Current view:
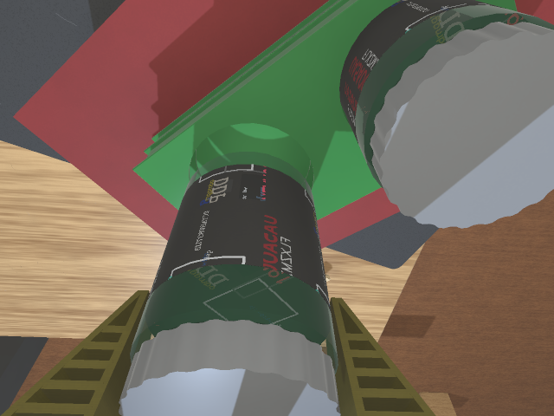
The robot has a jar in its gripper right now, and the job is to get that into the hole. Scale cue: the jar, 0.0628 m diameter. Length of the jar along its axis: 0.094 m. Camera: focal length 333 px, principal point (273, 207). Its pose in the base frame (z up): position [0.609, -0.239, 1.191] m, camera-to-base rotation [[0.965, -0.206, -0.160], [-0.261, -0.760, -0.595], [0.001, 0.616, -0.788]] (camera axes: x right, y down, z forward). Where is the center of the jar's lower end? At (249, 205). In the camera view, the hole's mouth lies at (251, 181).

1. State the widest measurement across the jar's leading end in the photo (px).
119

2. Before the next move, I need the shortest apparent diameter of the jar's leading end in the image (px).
93

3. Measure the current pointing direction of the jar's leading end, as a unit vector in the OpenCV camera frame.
[0.00, -0.63, 0.78]

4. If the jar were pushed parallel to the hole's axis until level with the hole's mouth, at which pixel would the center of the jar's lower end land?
(251, 190)

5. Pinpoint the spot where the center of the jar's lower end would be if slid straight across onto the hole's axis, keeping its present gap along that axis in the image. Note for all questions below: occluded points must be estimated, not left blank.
(250, 196)

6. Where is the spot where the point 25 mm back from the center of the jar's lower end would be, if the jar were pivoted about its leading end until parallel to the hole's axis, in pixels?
(246, 240)

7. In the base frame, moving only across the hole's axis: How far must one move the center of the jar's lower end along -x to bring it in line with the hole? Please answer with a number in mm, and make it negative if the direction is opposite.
-1.8

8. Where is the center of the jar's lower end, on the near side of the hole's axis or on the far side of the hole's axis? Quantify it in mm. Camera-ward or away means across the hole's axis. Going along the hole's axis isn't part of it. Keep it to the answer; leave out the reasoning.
5.3 mm to the far side

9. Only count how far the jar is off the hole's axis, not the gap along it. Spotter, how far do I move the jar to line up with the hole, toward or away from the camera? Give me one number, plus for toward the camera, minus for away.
+5.3 mm

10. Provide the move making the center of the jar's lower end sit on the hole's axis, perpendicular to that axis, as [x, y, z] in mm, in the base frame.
[1.8, 5.0, 0.0]

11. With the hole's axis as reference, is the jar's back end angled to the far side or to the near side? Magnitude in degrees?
1° to the far side

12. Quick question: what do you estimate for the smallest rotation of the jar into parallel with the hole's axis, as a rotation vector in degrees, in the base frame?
[-1, 0, 0]

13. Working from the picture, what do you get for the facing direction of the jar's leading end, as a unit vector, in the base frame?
[0.00, 0.02, -1.00]

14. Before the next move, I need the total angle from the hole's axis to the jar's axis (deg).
1
